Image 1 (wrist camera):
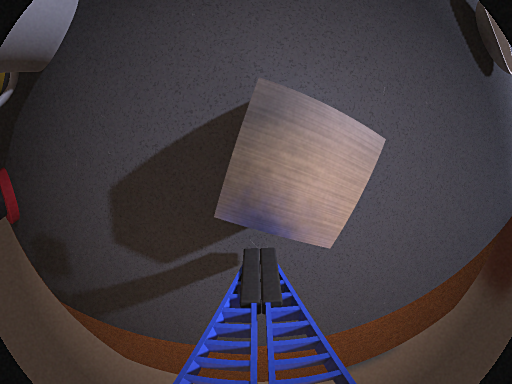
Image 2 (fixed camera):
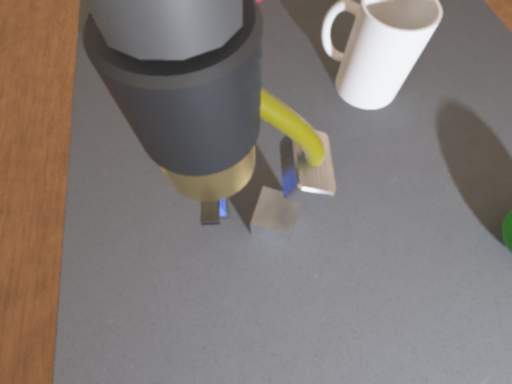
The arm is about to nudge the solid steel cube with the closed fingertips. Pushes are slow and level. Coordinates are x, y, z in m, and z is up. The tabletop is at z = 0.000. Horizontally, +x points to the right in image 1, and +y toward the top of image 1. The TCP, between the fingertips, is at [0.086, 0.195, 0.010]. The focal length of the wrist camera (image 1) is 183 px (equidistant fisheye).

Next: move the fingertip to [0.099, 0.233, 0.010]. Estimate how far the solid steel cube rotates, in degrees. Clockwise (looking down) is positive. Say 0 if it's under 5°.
-22

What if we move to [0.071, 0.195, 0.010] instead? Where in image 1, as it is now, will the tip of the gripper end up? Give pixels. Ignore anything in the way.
[231, 254]
